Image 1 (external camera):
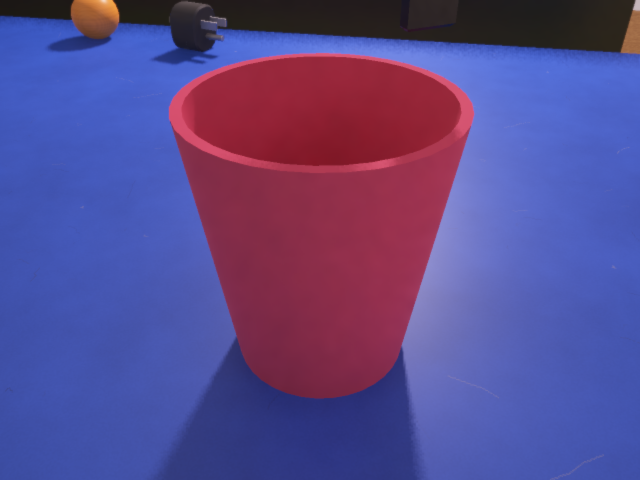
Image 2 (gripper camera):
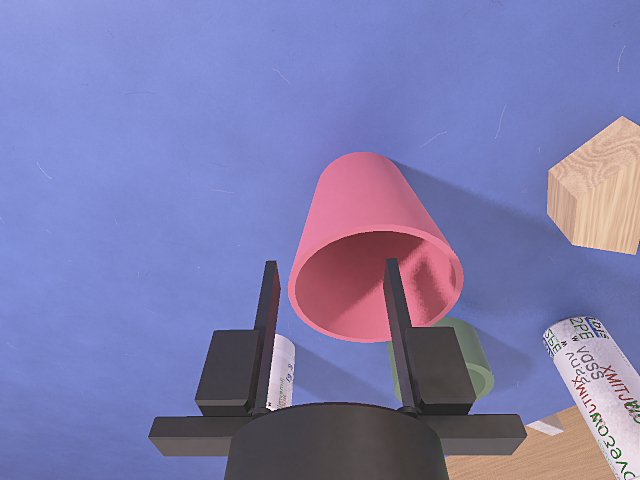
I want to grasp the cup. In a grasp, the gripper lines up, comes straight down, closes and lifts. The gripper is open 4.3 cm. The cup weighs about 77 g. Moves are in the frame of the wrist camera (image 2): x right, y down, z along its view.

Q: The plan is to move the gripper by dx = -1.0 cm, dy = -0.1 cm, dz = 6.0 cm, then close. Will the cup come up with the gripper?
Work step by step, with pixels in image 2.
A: Open fingertips: (273, 261) and (347, 259)
Their height above the table: 6.5 cm
Way in: clear.
The fingers overlap it by 2.9 cm from their tips.
Width at the pads: 0.9 cm
Once gripped, the pads press on it about 5° from head-on.
Weight: about 77 g
Center of mass: (365, 230), 3.9 cm horizontally from the middle of where it's gripped
The pads can hold that.
Answer: Yes
